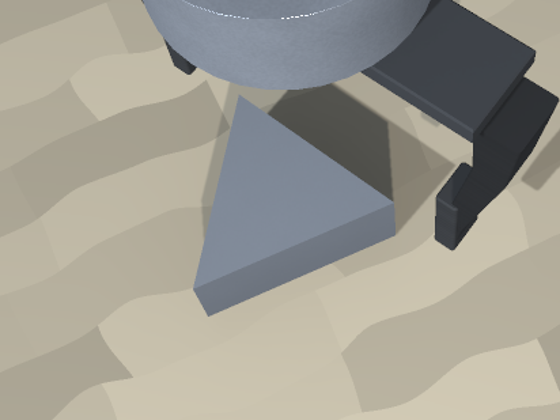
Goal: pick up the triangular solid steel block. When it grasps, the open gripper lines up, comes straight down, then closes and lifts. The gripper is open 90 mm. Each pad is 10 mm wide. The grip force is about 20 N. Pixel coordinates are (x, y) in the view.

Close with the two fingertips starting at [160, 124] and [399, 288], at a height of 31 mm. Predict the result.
The fingers miss it, and close on air.
